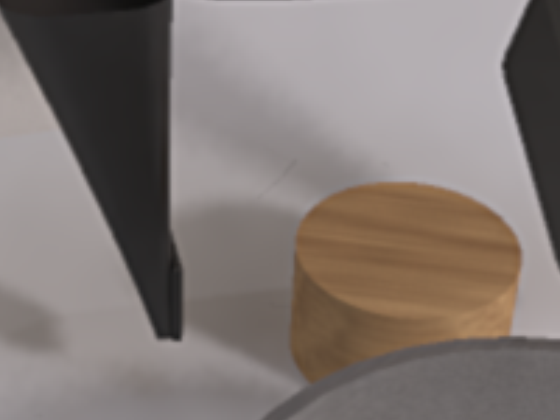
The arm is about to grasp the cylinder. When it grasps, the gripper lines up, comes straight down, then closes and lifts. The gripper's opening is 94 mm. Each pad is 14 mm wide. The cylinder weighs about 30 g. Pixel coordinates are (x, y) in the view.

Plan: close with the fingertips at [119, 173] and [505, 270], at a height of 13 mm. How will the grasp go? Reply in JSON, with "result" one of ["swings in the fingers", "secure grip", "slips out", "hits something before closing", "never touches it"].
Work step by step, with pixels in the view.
Way in: a finger hits the cylinder at [514, 239].
Answer: {"result": "hits something before closing"}
